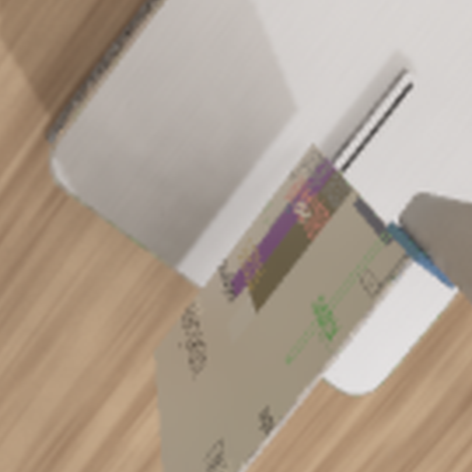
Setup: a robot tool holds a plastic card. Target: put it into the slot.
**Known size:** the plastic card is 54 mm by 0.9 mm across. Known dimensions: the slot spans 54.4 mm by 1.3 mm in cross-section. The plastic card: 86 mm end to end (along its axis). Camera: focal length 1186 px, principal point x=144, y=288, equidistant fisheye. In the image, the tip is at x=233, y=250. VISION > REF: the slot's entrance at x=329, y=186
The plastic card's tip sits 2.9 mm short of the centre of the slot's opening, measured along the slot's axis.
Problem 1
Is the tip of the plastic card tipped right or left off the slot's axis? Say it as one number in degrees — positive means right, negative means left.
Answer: -1
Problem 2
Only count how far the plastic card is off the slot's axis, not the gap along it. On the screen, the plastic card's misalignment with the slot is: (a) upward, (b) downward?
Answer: (b) downward
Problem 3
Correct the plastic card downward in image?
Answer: No
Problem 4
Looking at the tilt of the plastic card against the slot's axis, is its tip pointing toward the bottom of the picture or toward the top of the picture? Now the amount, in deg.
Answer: 0°
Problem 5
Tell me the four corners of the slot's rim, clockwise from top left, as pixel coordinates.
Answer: x=406, y=85, x=411, y=89, x=253, y=286, x=248, y=283
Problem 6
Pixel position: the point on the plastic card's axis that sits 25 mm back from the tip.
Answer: x=245, y=284
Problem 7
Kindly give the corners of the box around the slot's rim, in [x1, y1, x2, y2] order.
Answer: [248, 85, 411, 286]
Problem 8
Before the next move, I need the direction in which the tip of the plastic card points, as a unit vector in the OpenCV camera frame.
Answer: [-0.02, -0.29, 0.96]
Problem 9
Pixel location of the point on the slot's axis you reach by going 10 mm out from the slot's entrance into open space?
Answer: x=336, y=196
